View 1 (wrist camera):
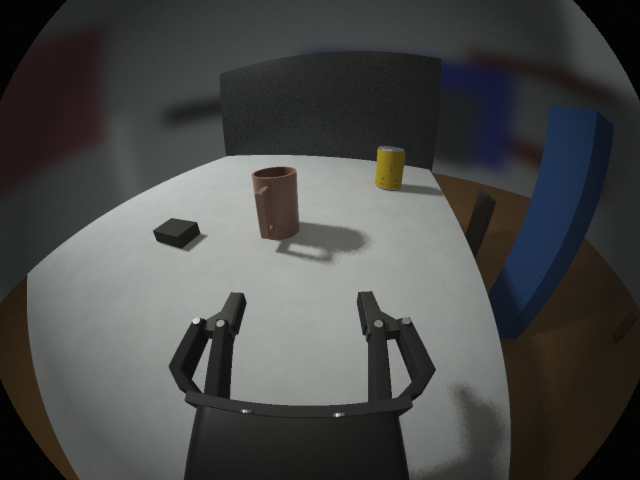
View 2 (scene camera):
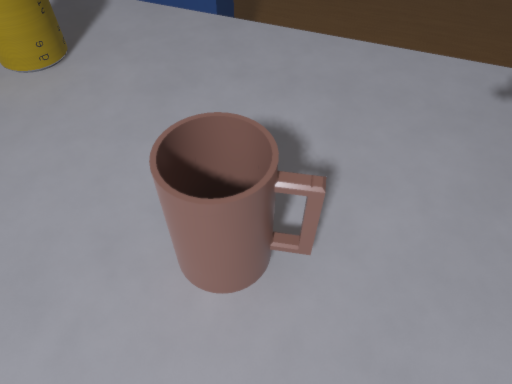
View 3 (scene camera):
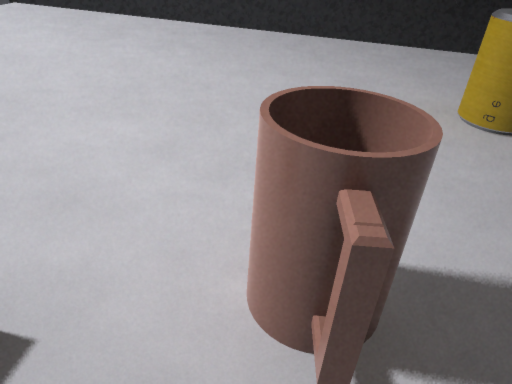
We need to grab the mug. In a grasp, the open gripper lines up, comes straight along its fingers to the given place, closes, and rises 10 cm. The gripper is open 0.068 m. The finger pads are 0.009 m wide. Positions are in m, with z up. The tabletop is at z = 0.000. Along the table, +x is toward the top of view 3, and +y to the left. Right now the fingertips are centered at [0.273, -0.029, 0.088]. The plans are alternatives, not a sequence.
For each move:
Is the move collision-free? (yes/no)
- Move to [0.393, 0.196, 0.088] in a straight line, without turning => yes
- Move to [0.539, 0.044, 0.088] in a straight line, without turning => no
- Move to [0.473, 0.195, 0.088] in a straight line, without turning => yes
